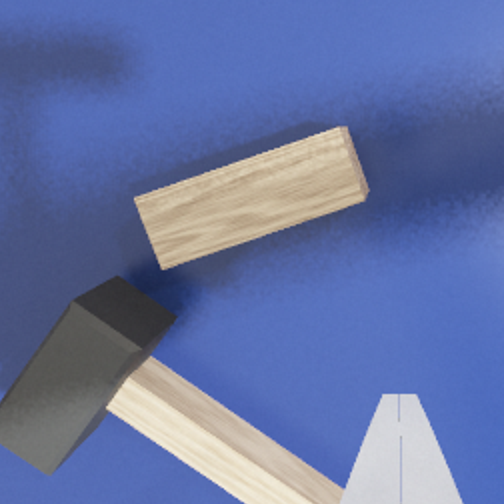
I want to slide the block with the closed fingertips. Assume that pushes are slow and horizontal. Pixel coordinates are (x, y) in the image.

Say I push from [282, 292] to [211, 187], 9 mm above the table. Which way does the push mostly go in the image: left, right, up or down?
up

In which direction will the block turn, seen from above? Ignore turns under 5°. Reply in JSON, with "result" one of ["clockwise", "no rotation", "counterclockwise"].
{"result": "clockwise"}
